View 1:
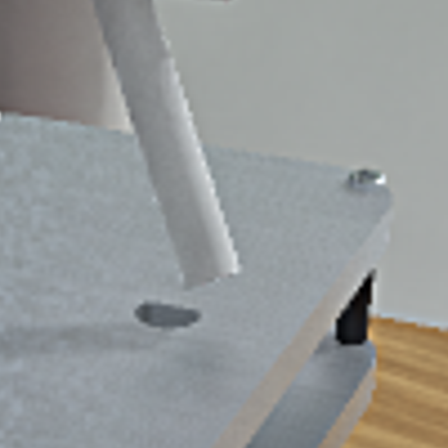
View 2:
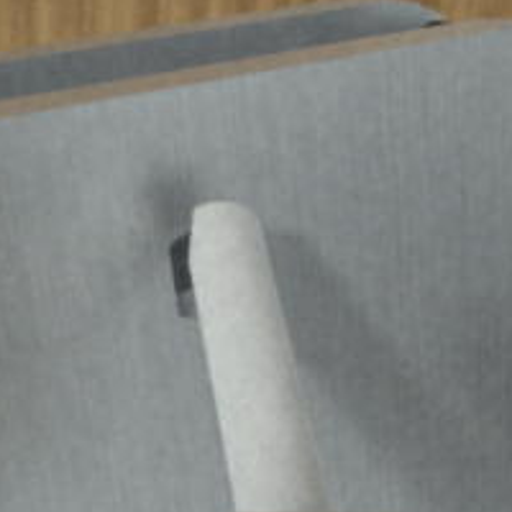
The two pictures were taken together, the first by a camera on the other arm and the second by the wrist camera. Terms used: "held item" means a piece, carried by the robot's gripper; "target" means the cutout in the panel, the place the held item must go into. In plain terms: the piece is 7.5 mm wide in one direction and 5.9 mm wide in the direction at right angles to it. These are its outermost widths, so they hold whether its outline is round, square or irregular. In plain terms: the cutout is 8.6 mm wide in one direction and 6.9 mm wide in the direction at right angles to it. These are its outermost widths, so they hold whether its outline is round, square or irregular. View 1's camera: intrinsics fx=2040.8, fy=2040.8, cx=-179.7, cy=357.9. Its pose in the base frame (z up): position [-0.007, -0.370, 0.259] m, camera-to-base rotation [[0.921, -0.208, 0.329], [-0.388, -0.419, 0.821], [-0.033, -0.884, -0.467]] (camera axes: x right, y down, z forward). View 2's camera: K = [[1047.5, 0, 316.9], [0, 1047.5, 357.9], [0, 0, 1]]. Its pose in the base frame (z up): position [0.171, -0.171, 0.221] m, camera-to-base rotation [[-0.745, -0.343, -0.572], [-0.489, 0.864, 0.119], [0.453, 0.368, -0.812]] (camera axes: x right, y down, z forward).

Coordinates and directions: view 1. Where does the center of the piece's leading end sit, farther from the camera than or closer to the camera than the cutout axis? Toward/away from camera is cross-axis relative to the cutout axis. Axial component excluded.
Closer
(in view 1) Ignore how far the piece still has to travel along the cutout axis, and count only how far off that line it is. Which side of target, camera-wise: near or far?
Near.
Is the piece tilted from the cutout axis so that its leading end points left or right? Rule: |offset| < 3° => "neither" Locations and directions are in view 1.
Right
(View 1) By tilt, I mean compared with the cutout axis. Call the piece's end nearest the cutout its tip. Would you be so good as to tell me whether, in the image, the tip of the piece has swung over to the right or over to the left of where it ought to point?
It has swung 21° over to the right.
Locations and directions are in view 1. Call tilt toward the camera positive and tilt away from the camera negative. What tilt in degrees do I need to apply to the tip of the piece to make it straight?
-23°
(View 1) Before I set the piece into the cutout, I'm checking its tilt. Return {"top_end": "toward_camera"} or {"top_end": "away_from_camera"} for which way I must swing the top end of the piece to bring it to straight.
{"top_end": "toward_camera"}
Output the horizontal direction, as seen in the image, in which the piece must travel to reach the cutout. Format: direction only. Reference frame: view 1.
left
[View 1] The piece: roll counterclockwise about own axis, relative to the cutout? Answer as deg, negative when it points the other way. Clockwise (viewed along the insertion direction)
-5
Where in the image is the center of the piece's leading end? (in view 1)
(212, 280)
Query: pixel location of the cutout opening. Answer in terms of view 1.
(167, 314)
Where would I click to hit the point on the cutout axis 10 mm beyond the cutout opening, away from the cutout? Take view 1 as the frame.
(170, 246)
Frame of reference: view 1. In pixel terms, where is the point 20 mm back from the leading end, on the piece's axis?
(165, 134)
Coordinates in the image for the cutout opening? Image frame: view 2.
(200, 275)
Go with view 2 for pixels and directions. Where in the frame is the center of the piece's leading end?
(216, 232)
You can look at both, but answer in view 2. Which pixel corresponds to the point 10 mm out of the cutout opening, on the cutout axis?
(243, 311)
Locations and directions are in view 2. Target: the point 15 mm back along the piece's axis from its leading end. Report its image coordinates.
(246, 373)
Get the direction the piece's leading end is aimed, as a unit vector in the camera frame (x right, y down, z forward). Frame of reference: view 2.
[-0.21, -0.78, 0.58]
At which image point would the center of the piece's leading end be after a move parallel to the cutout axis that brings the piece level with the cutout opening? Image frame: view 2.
(190, 214)
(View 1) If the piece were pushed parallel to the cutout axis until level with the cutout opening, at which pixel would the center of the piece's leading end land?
(210, 322)
